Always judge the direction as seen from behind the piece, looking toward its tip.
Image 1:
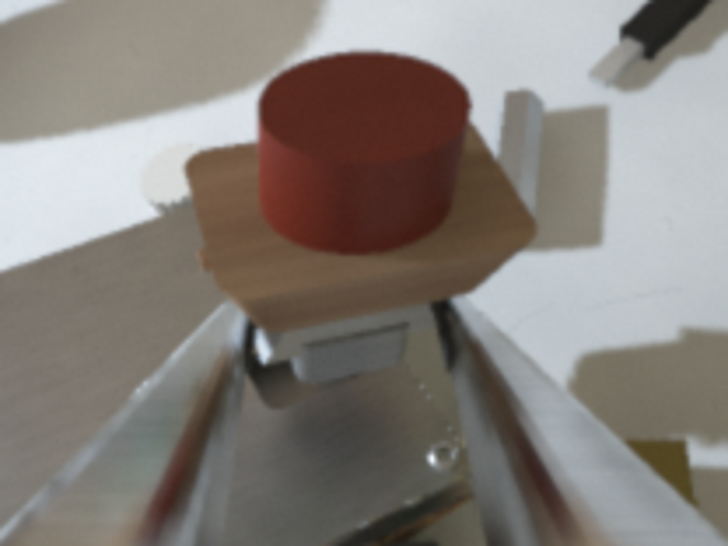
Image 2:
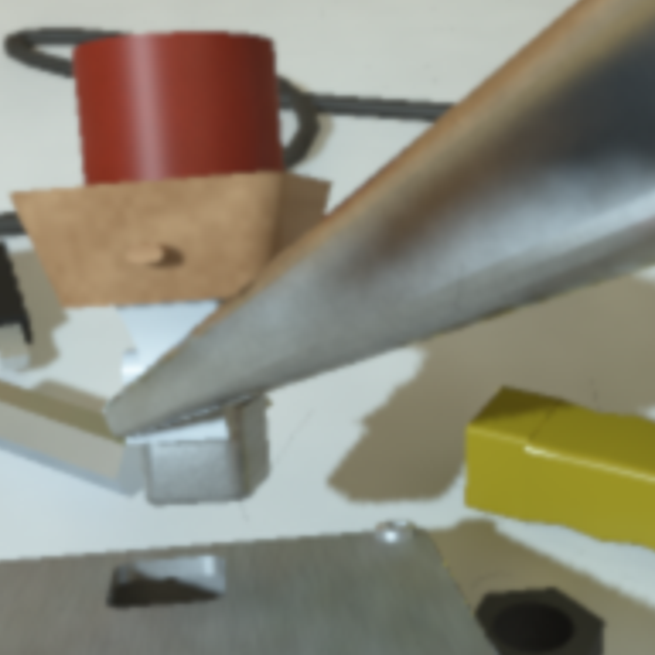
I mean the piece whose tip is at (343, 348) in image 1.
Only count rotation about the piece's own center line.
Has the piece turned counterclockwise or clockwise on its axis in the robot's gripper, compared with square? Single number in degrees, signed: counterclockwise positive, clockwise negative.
17
